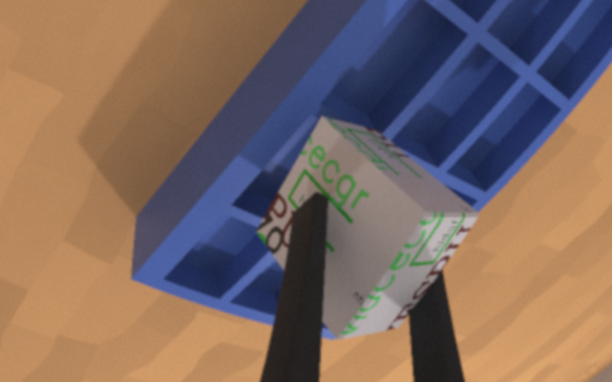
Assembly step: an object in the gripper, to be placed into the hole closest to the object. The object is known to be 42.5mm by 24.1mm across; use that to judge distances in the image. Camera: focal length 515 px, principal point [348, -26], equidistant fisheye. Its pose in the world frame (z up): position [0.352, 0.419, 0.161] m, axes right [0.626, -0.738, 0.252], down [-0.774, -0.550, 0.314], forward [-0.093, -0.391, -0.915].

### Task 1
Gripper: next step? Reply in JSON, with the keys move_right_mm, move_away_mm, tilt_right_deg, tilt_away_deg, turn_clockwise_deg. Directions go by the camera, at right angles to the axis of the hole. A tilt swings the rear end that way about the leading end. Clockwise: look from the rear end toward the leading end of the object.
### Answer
{"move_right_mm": -4.7, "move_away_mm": 5.0, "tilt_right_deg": -19, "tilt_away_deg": -6, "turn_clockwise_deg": 6}
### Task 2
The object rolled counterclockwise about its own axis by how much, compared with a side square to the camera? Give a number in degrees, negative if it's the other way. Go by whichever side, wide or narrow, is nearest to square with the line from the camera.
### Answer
28.2
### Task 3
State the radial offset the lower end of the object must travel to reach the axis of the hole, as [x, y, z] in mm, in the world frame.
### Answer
[-6.8, -0.9, 0.0]
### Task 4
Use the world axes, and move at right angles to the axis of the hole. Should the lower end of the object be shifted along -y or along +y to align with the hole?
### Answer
-y
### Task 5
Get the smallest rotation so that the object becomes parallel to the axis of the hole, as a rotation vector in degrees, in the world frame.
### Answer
[-16, -11, 0]
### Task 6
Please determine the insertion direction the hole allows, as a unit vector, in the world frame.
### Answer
[0.00, 0.00, -1.00]
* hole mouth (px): [299, 177]
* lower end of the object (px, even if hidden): [315, 179]
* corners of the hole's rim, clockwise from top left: [310, 114], [370, 146], [290, 230], [230, 205]
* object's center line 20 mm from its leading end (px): [353, 219]
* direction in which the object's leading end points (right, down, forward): [-0.56, -0.30, 0.77]
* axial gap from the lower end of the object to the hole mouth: 8.4 mm
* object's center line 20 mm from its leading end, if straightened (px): [330, 225]
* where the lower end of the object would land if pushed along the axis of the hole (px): [310, 162]
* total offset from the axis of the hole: 6.9 mm
